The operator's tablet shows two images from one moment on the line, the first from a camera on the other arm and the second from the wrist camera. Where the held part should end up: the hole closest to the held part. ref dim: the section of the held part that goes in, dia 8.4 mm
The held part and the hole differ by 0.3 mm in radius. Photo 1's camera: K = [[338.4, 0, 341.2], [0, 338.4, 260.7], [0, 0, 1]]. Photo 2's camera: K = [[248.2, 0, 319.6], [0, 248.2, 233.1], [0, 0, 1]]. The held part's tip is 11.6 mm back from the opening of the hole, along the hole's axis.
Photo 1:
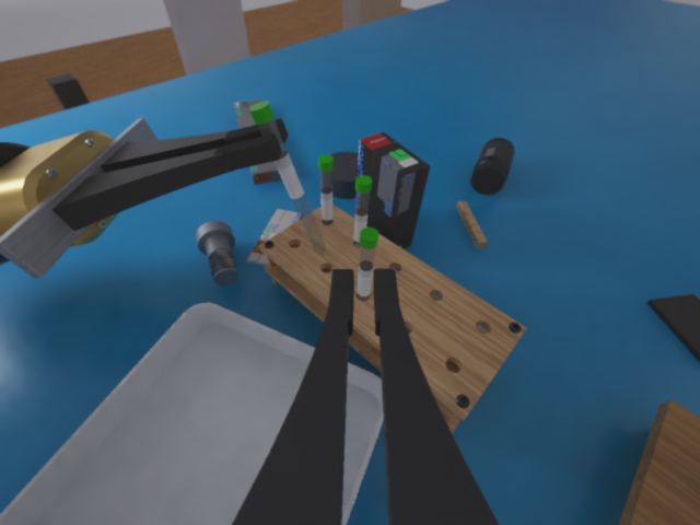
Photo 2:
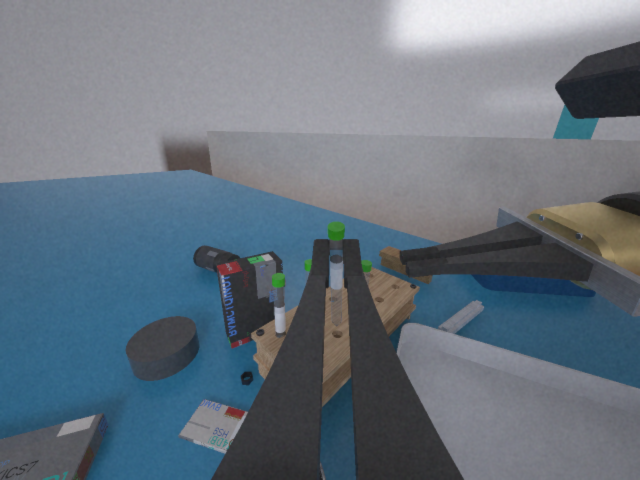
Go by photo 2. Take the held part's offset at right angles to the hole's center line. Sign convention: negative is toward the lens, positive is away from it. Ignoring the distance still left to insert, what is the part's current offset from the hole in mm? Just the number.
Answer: -2

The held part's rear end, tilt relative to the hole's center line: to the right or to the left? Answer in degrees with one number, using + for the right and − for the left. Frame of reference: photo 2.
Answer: -2

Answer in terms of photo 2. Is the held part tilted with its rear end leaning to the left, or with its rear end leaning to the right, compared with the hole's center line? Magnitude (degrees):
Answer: 2° left

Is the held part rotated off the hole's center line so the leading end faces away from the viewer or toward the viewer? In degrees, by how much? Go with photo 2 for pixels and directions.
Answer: 16° away

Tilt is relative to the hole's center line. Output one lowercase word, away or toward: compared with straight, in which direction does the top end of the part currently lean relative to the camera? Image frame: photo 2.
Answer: toward

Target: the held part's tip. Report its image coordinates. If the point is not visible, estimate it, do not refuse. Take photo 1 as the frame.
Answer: (323, 255)

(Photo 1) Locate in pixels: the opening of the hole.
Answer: (326, 267)

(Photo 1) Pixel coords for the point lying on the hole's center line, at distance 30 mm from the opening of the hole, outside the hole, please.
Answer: (325, 237)

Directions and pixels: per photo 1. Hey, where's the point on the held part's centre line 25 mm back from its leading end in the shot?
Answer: (311, 227)

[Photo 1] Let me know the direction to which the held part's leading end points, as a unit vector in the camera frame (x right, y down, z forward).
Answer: [0.26, 0.69, 0.67]

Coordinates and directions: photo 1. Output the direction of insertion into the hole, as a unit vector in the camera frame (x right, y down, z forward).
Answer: [-0.01, 0.66, 0.75]

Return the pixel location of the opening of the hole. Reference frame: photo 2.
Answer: (337, 334)

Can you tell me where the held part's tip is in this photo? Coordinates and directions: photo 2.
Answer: (336, 325)

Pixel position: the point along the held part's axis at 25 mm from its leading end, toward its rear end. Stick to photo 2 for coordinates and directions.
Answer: (336, 306)

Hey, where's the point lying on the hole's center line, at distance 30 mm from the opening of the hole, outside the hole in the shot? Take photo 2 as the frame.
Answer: (339, 305)

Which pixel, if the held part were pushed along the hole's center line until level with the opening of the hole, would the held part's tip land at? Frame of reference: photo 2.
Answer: (336, 336)

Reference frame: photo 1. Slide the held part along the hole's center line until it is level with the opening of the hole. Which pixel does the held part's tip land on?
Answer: (323, 266)

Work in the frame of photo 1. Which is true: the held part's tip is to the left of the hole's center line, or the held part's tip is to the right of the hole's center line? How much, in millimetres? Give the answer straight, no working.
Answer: 2 mm left
